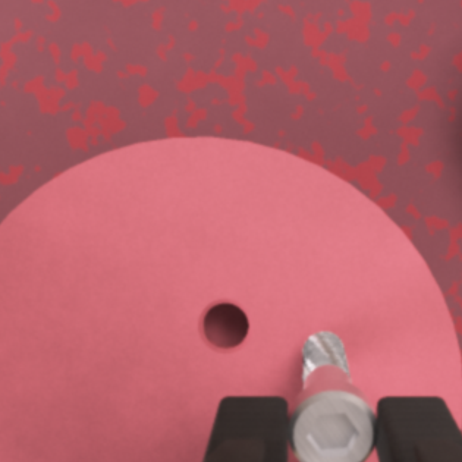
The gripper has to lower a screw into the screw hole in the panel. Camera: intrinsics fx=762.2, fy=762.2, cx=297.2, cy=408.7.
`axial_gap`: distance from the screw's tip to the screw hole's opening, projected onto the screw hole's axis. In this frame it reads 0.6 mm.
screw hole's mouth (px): [225, 326]
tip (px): [323, 351]
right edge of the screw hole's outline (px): [249, 326]
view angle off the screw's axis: 16°
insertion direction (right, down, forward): [-0.05, -0.23, 0.97]
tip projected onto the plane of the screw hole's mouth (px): [323, 350]
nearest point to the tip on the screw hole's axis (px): [225, 326]
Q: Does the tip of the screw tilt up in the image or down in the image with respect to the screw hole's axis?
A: up
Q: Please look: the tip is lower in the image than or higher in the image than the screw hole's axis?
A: lower
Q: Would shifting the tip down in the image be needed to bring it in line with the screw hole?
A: no
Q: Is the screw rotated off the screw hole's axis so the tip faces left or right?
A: right
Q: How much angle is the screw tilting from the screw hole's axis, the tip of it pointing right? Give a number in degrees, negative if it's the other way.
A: 3
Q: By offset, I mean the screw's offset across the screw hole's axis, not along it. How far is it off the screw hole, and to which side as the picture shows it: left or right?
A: 18.1 mm to the right
